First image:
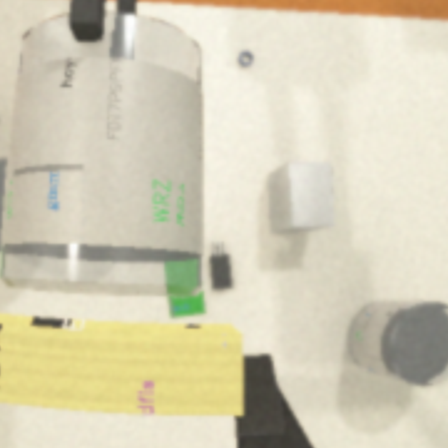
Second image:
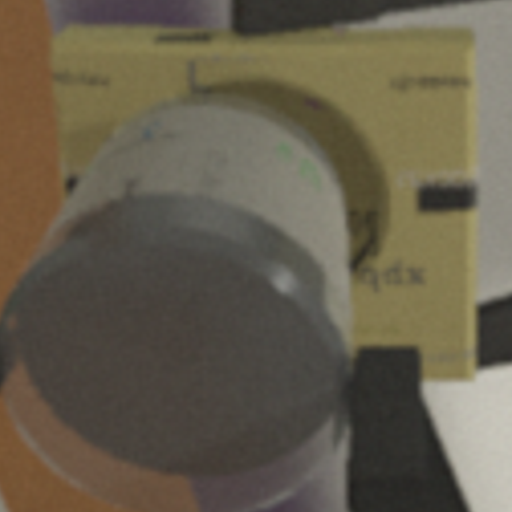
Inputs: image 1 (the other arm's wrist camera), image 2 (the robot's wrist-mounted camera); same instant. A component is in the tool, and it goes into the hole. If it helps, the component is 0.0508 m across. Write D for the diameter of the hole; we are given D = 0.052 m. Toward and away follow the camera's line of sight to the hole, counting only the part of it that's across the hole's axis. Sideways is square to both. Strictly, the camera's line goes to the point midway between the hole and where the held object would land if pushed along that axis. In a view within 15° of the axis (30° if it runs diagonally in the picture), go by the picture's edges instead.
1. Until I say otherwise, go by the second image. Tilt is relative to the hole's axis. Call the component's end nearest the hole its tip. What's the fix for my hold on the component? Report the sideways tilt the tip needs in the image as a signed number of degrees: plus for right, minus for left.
3.7°

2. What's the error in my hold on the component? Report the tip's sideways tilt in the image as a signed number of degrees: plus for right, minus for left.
-3.7°

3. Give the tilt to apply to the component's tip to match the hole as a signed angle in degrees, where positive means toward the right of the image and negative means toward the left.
+3.7°

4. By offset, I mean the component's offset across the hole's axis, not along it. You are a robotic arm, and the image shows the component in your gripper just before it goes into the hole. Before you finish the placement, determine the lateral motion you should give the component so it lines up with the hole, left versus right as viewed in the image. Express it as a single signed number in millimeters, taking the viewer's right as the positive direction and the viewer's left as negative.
+6 mm
